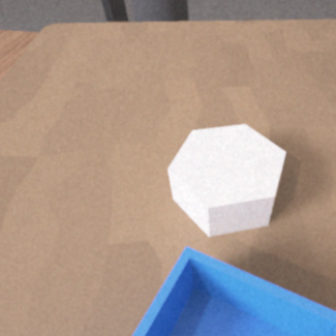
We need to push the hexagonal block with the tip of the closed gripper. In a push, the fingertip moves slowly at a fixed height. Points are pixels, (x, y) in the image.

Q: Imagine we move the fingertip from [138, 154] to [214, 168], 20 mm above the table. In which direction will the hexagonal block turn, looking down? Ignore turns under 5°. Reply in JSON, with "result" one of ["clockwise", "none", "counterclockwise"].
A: {"result": "none"}
